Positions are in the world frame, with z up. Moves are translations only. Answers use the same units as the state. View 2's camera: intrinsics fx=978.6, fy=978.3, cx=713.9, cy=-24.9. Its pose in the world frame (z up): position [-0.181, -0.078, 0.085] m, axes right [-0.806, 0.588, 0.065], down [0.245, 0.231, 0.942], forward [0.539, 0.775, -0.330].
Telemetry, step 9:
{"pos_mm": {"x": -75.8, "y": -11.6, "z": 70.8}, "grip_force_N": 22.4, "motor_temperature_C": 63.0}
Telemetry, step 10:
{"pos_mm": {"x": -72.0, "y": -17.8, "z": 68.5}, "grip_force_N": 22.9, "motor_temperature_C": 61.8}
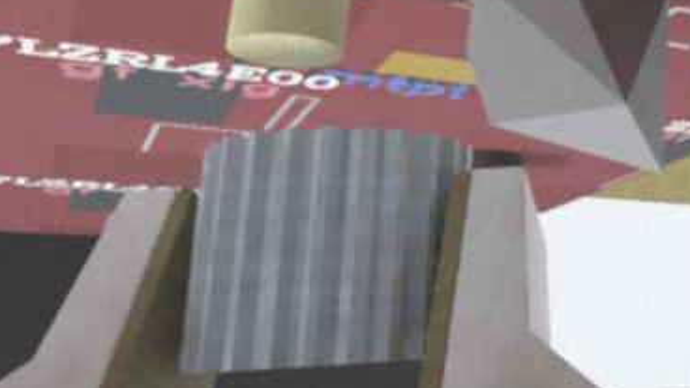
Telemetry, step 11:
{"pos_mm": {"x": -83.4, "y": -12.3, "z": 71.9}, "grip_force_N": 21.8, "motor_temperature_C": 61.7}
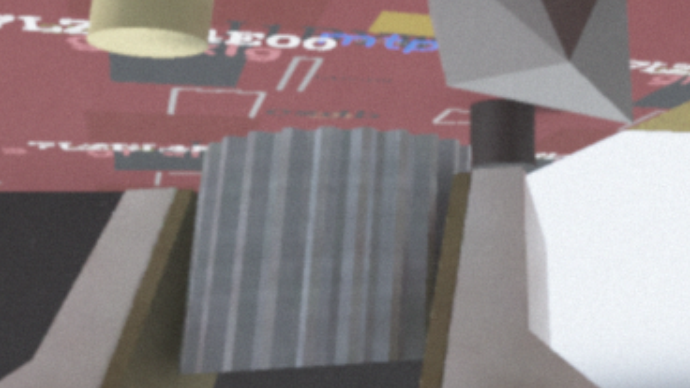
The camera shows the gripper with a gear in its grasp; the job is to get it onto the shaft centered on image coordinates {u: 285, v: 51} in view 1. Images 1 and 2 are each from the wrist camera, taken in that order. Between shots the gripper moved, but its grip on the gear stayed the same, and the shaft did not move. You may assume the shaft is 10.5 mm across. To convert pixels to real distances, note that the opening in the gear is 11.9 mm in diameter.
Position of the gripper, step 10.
{"x": -72.0, "y": -17.8, "z": 68.5}
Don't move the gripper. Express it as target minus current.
{"x": 0.0, "y": 0.0, "z": 0.0}
